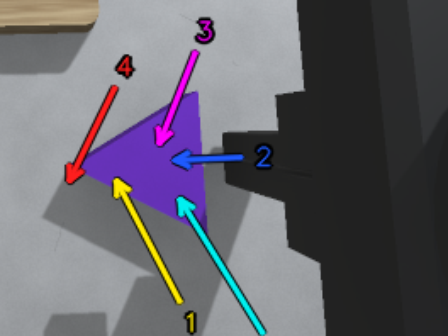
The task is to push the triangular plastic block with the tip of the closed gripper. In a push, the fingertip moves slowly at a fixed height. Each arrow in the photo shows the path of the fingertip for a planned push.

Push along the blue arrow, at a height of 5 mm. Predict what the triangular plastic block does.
It slides along with almost no turn.
